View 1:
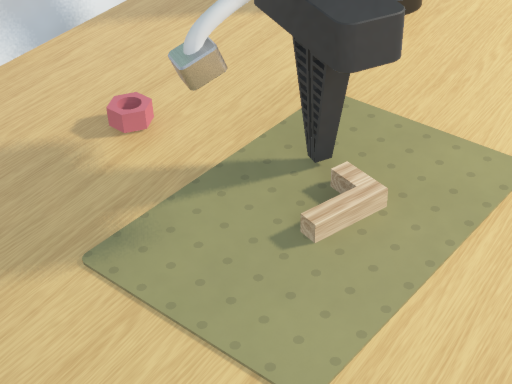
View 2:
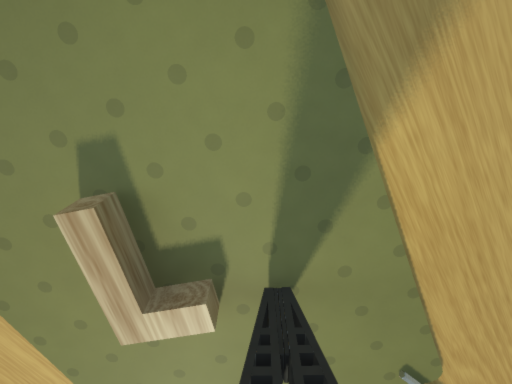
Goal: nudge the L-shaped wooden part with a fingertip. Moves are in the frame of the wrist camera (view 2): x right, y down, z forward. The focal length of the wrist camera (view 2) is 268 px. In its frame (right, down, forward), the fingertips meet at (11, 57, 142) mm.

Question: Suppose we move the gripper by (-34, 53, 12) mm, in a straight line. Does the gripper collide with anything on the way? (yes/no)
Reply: no
